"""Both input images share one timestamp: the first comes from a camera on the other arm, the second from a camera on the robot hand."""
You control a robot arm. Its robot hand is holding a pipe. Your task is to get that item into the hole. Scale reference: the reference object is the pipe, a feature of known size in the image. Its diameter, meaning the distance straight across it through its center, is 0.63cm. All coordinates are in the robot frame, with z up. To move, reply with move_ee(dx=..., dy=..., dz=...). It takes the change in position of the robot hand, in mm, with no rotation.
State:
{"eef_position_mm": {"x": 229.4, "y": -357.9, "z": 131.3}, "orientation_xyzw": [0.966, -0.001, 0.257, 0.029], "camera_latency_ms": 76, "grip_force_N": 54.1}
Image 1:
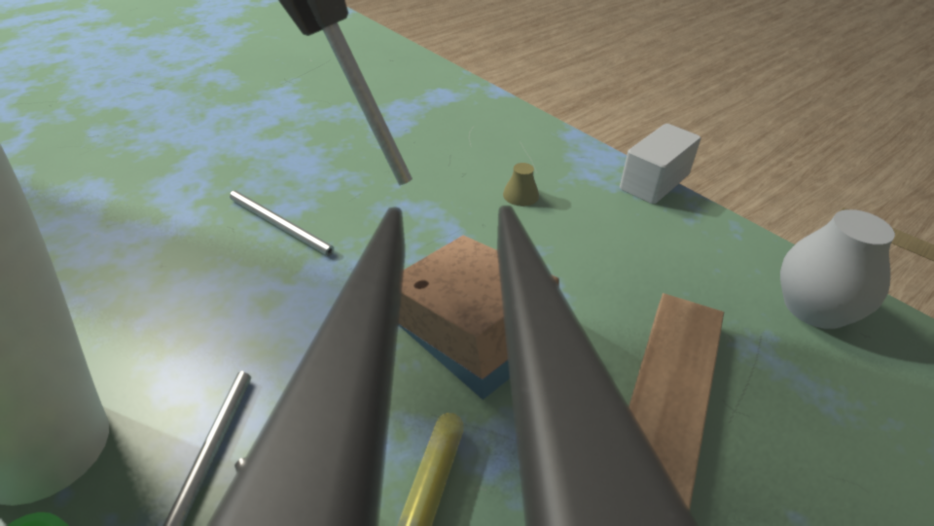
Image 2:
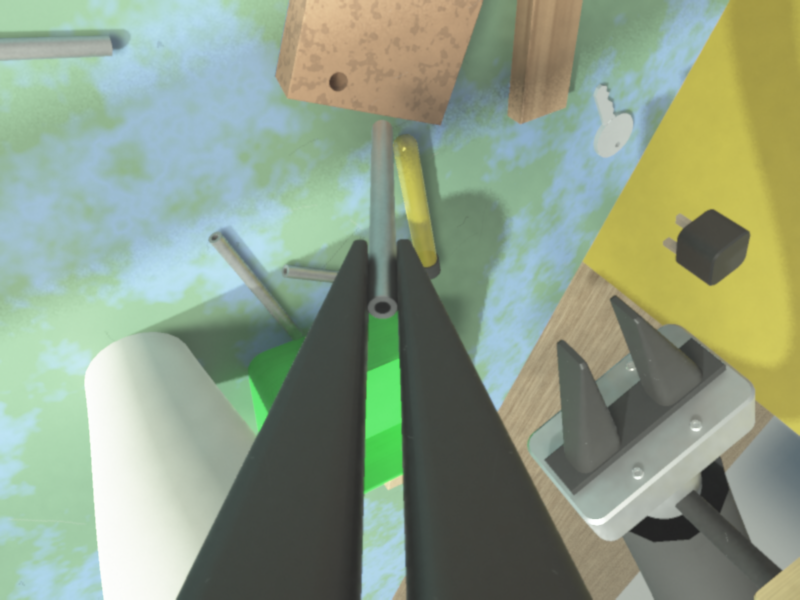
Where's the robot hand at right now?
{"x": 229.4, "y": -357.9, "z": 131.3}
